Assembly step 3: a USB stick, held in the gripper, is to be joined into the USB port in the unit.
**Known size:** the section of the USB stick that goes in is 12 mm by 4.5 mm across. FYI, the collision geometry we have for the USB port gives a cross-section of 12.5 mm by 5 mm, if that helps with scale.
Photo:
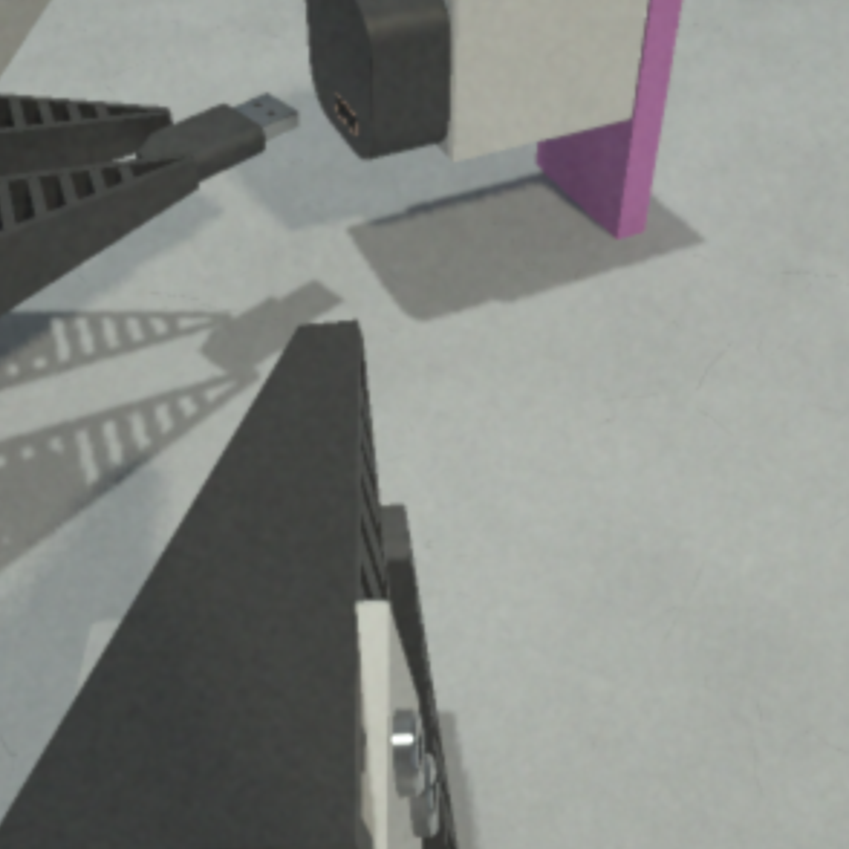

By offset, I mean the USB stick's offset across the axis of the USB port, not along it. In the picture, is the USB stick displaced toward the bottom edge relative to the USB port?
No
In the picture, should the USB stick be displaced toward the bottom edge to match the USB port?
Yes
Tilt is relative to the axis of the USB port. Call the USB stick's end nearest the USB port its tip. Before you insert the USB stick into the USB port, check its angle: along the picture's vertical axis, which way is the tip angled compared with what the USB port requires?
Up
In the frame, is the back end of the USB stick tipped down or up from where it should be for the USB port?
down
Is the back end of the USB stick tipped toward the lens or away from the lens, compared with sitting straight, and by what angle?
Toward the lens, 18.3°
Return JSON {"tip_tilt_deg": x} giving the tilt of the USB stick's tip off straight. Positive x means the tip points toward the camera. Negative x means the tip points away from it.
{"tip_tilt_deg": -18.3}
